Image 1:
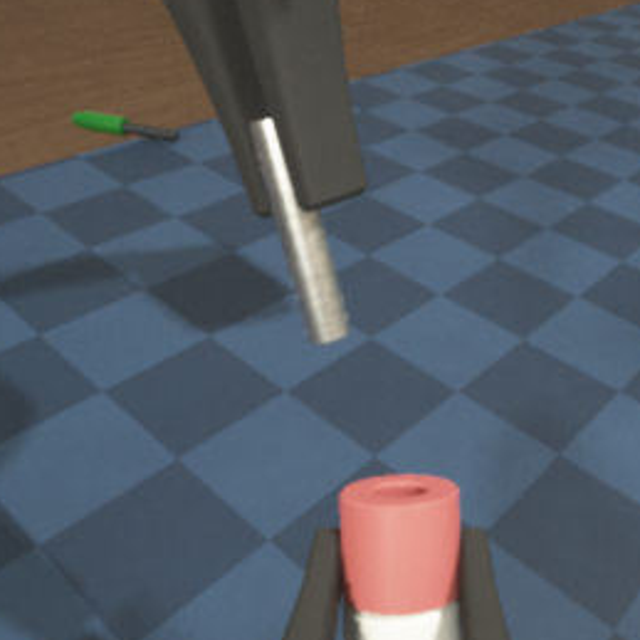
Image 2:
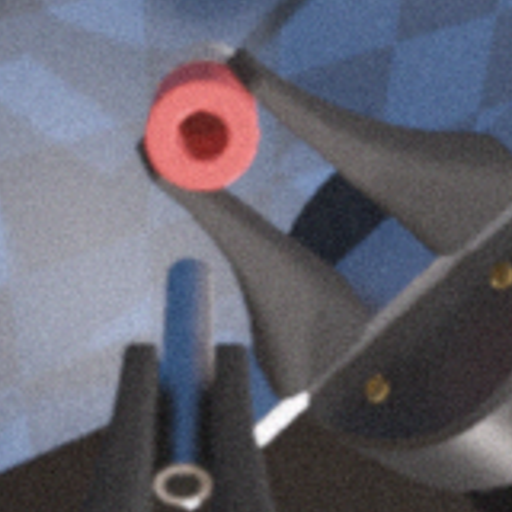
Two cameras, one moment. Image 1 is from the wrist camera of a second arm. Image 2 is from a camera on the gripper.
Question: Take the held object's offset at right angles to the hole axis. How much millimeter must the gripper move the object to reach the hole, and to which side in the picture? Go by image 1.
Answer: 9.6 mm to the right
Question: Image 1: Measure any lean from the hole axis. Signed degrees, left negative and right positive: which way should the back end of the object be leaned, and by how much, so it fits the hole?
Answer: +13°
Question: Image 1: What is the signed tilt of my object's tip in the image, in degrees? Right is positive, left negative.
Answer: 13°
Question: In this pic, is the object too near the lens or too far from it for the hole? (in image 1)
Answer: Too near
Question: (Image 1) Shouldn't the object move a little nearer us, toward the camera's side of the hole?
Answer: No
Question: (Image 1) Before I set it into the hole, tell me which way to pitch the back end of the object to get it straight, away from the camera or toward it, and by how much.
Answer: Away from the camera by 12°
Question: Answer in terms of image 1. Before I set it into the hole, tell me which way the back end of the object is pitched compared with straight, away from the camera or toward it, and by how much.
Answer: Toward the camera by 12°
